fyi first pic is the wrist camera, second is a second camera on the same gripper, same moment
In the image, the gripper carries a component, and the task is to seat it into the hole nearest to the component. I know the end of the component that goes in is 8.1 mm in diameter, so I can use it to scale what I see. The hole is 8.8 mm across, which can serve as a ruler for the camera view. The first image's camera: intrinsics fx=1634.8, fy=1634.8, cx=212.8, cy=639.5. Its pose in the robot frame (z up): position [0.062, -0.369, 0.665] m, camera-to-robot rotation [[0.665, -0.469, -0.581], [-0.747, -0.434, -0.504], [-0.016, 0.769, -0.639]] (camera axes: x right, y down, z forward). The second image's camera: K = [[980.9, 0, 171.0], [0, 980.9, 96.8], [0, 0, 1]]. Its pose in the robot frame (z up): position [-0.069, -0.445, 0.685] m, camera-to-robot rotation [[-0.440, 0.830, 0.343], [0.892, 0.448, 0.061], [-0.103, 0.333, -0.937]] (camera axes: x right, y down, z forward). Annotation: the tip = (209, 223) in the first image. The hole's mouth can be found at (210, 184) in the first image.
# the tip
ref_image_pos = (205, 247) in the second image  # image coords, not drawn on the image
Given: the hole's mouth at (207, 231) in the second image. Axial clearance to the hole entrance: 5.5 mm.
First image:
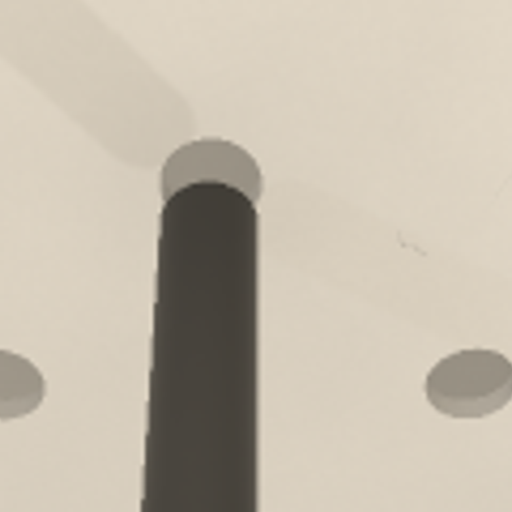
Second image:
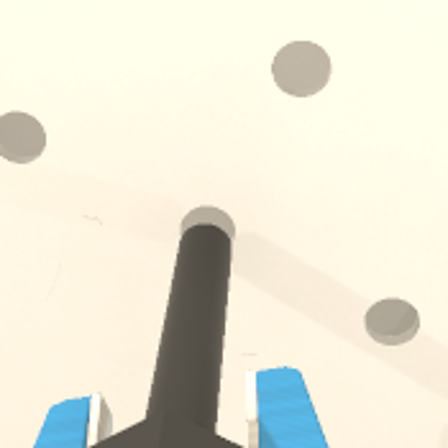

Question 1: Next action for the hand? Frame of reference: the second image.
It's lined up and straight, so guide it straight in.
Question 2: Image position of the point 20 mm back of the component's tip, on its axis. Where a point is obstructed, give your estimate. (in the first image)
(203, 386)
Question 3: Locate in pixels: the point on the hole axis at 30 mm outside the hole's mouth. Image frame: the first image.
(203, 427)
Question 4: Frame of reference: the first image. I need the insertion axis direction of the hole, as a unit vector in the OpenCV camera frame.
[0.02, -0.77, 0.64]
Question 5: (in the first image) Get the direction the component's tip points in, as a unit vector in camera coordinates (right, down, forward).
[0.02, -0.77, 0.64]
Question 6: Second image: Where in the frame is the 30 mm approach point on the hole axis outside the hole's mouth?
(191, 338)
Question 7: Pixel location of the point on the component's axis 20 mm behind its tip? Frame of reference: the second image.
(195, 319)
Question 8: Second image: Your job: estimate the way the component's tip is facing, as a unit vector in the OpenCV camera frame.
[0.10, -0.33, 0.94]
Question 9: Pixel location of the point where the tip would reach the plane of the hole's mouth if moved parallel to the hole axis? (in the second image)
(208, 230)
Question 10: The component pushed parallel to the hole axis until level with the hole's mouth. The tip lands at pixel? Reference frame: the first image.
(210, 184)
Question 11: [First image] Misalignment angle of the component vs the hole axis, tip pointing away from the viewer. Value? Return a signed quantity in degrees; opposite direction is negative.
0
